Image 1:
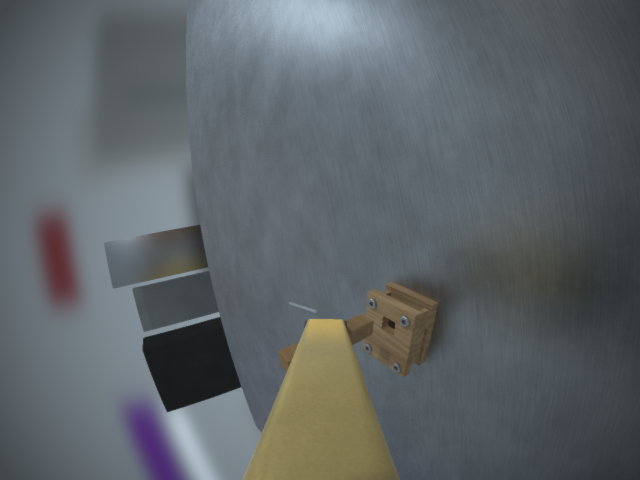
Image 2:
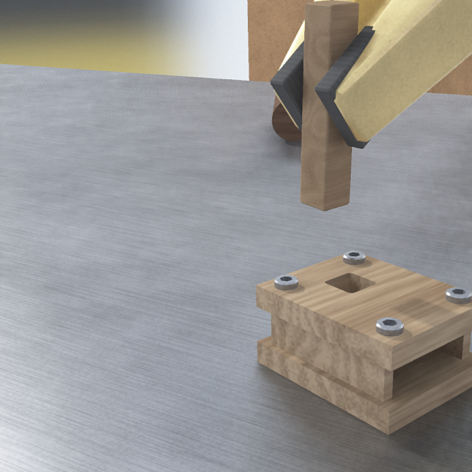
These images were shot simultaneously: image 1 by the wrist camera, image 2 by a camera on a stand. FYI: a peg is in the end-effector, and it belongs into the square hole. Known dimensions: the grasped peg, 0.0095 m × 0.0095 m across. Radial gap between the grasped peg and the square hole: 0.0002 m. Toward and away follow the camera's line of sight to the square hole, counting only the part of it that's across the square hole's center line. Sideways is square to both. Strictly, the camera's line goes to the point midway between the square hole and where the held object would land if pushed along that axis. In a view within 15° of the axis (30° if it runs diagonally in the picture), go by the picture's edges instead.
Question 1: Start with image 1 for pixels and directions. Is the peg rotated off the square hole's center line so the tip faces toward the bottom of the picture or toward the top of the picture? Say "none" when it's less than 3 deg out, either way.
none
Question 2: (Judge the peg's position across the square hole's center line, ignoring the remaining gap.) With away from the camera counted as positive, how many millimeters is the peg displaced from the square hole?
-8 mm
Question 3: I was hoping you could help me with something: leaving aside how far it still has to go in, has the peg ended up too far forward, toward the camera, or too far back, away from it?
forward
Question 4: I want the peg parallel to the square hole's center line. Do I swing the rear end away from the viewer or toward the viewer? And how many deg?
toward, 1.8 deg
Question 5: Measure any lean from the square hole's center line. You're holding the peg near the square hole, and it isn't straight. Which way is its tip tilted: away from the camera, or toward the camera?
toward
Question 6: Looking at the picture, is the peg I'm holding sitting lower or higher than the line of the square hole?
higher
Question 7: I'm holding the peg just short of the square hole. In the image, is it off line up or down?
up
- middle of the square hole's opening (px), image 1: (388, 326)
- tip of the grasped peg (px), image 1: (367, 323)
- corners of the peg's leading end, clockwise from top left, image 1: (361, 312), (374, 320), (373, 334), (360, 326)
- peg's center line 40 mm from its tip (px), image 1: (302, 355)
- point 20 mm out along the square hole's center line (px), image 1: (363, 339)
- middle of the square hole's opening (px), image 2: (350, 282)
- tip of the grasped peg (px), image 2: (324, 203)
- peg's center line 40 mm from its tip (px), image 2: (330, 45)
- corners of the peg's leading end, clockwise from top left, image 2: (298, 202), (324, 194), (350, 203), (324, 212)
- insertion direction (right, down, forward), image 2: [0.03, 0.94, 0.34]
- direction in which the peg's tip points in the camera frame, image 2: [0.01, 0.93, 0.37]
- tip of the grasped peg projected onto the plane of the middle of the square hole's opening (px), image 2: (323, 270)
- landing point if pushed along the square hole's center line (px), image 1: (391, 311)
